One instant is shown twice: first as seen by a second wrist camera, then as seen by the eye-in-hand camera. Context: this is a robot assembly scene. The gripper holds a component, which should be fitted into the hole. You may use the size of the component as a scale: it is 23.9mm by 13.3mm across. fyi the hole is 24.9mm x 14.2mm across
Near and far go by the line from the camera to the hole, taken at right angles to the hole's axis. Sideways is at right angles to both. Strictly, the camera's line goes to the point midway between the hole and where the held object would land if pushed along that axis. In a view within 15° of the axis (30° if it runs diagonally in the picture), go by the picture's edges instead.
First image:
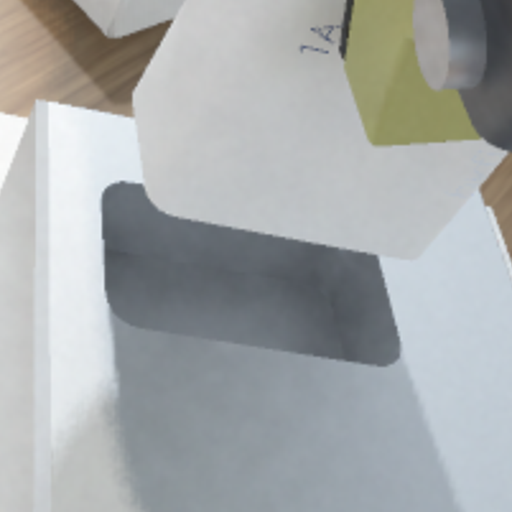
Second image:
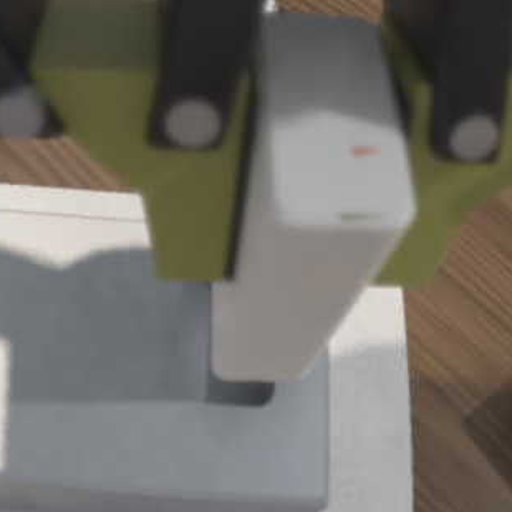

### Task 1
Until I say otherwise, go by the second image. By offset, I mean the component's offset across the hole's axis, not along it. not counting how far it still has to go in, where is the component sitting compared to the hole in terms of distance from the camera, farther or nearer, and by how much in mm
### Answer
farther, 1.4 mm
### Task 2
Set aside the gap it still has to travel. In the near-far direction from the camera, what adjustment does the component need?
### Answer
Move it nearer the camera.
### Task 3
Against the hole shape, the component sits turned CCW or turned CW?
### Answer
CCW
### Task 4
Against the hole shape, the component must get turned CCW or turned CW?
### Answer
CW
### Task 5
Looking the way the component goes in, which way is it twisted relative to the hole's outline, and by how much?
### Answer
Counterclockwise, 3°
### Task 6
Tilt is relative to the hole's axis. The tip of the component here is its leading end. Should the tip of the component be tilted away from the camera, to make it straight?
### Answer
No
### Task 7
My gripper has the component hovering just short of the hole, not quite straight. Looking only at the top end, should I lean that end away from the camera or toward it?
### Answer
Away from the camera.
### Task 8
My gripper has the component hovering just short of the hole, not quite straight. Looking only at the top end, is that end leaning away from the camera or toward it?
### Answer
Toward the camera.
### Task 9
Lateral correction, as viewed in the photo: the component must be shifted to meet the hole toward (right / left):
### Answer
Left
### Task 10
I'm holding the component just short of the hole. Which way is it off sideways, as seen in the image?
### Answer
Right.
